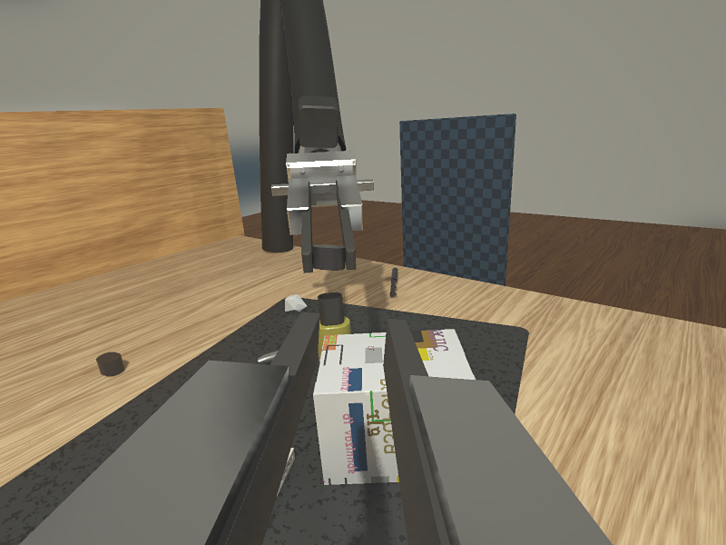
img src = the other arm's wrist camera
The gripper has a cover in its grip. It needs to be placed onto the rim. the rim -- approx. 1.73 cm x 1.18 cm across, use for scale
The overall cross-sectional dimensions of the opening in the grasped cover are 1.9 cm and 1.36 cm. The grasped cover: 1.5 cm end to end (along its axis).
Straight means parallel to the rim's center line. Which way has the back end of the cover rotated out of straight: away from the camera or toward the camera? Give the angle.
Away from the camera, 8.7°
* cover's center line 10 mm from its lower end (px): (329, 253)
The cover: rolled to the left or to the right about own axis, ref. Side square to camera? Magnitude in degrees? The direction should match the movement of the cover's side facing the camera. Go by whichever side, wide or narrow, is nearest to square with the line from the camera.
14.4 deg left
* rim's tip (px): (329, 295)
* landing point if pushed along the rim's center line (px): (331, 296)
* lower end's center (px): (328, 268)
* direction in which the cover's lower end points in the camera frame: [-0.05, 0.98, 0.20]
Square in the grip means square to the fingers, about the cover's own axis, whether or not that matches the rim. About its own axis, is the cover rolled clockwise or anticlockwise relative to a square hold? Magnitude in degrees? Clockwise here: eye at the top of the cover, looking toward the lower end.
15.6 deg clockwise
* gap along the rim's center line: 21 mm
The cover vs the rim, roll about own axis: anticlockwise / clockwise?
clockwise
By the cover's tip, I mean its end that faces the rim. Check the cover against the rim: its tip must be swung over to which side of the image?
Right
